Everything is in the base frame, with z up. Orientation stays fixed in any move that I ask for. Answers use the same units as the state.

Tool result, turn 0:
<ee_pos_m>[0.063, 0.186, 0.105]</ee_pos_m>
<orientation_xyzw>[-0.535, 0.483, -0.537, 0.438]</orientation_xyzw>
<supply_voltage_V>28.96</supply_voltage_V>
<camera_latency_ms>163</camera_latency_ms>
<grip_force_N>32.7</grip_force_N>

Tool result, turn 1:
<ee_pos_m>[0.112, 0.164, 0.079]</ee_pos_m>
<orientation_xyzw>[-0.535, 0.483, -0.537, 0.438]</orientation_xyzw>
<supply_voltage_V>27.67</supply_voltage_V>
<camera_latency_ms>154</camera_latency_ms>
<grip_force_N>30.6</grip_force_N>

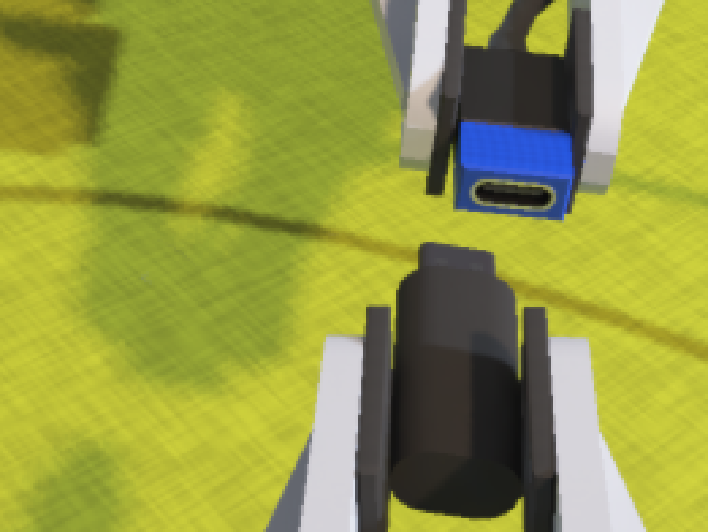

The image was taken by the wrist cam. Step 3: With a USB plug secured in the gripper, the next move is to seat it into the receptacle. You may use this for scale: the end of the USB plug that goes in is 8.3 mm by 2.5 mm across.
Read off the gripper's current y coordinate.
0.164 m
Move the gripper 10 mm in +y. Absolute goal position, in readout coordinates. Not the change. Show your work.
Now at [0.112, 0.164, 0.079]
Move by [0.000, 0.010, 0.000]
x: 0.112 + 0.000 = 0.112
y: 0.164 + 0.010 = 0.174
z: 0.079 + 0.000 = 0.079
So: [0.112, 0.174, 0.079]
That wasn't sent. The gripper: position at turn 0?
[0.063, 0.186, 0.105]
